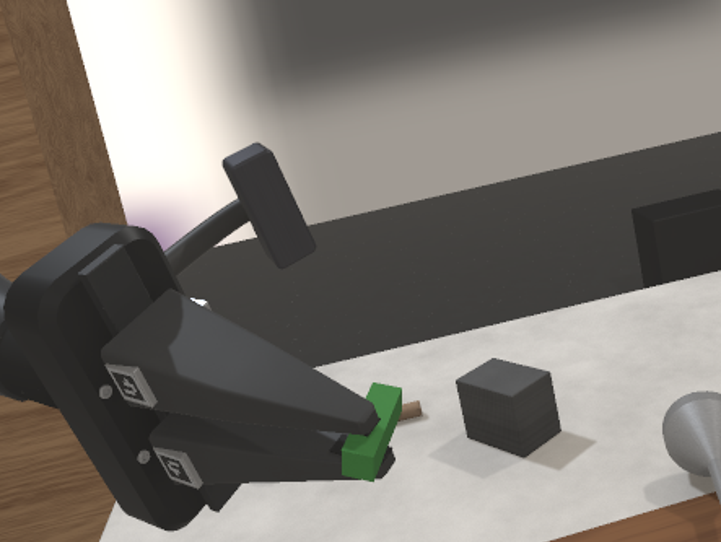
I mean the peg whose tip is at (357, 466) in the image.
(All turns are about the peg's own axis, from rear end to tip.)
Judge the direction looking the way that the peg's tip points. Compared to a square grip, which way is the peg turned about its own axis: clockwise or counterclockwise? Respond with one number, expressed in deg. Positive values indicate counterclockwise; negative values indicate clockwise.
+17
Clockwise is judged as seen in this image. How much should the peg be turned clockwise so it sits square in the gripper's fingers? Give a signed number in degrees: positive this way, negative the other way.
-17
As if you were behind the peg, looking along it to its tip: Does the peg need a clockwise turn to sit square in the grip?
yes
